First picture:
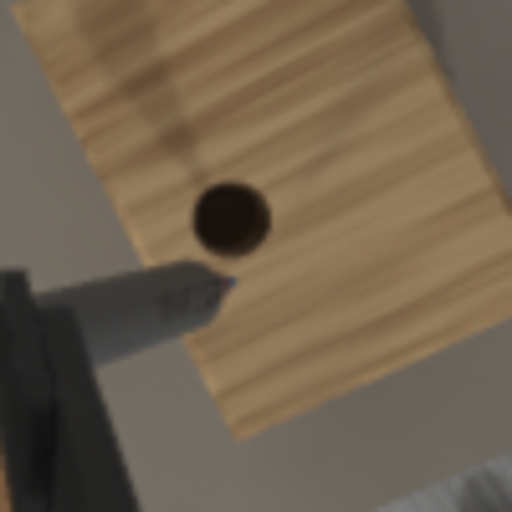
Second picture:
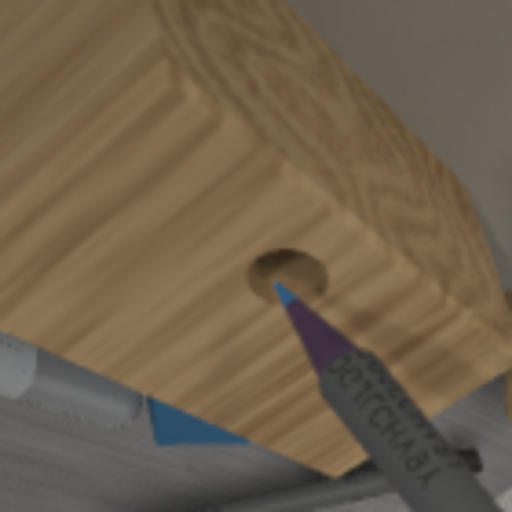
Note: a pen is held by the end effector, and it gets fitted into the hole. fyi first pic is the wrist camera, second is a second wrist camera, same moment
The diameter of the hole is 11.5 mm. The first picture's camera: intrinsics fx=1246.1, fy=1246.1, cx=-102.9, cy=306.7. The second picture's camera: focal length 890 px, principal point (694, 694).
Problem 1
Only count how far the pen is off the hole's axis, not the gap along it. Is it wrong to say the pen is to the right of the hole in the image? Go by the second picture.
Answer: Yes
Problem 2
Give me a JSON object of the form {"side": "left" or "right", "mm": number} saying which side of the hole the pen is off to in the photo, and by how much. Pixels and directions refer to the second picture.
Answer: {"side": "left", "mm": 1.7}
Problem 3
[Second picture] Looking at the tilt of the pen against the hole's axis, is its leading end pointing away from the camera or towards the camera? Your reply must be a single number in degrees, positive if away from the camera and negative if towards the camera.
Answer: 6
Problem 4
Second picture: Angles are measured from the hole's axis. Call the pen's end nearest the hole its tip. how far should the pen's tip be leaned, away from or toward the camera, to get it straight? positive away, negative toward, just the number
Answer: -6°
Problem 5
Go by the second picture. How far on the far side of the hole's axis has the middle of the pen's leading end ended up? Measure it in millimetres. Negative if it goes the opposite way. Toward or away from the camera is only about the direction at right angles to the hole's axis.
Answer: -8.3
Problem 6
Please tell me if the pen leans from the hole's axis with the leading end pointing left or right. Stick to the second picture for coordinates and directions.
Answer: left
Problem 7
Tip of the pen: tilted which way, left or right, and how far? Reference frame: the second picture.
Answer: 19° to the left
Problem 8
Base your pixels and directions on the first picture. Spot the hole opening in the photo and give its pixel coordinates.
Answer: (231, 219)
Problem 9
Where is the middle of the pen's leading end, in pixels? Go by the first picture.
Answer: (234, 281)
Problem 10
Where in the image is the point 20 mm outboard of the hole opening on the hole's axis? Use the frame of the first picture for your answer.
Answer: (235, 222)
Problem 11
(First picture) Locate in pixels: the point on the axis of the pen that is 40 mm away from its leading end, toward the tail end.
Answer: (125, 314)
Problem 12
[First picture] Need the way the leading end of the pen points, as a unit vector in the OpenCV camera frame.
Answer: [0.54, -0.11, 0.84]
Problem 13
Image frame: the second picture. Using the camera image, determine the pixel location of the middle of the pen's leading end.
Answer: (276, 284)
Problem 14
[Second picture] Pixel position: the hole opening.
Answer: (288, 279)
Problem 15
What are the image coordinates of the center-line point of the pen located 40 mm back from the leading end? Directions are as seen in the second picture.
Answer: (439, 488)
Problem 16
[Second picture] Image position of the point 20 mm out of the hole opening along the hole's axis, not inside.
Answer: (318, 389)
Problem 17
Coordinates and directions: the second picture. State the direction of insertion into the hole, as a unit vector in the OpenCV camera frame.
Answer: [-0.33, -0.91, 0.24]
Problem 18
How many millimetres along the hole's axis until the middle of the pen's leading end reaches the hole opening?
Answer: 8.6 mm
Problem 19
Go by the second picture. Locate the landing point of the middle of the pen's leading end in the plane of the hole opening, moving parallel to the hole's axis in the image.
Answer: (263, 236)
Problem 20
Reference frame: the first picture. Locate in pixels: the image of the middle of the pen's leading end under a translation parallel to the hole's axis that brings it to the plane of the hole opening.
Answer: (232, 277)
